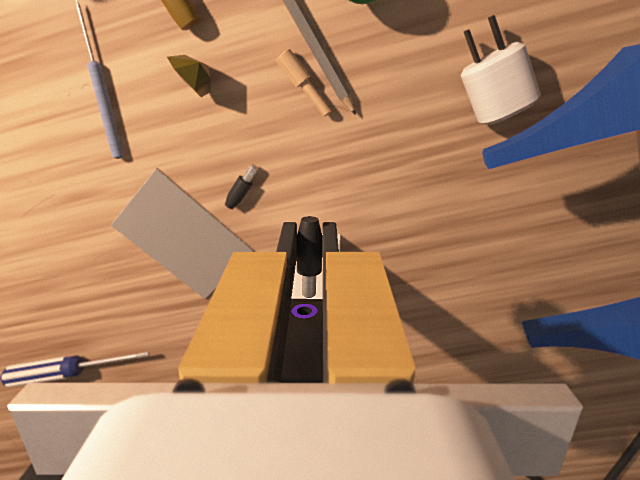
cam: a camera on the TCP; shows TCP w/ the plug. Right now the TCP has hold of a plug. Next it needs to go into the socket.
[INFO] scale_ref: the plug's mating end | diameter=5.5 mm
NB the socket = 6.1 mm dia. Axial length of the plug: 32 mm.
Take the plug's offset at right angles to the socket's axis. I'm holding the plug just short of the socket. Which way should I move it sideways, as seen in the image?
Left.
